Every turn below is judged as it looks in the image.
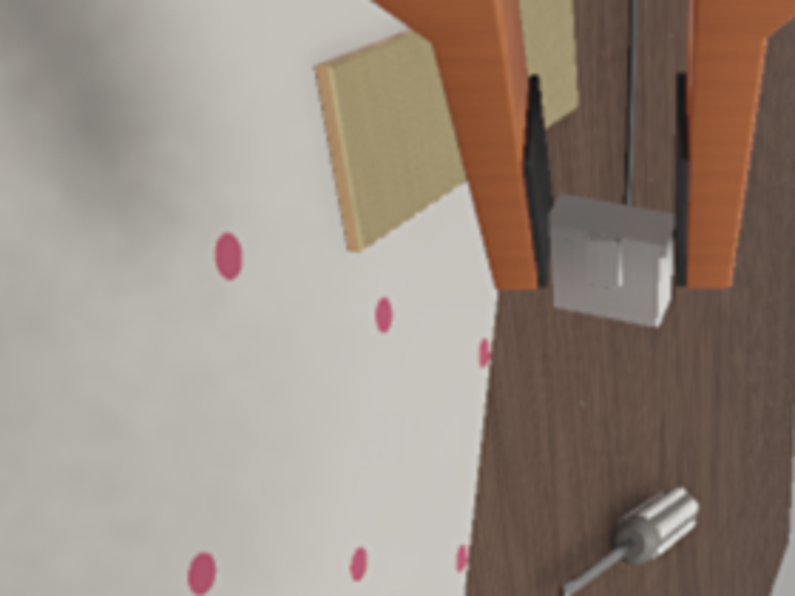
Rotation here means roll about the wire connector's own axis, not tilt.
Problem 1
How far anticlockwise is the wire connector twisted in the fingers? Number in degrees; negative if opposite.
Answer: -15.2
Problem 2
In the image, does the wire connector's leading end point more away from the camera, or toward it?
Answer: Away
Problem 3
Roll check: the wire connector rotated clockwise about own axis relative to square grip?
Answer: Yes
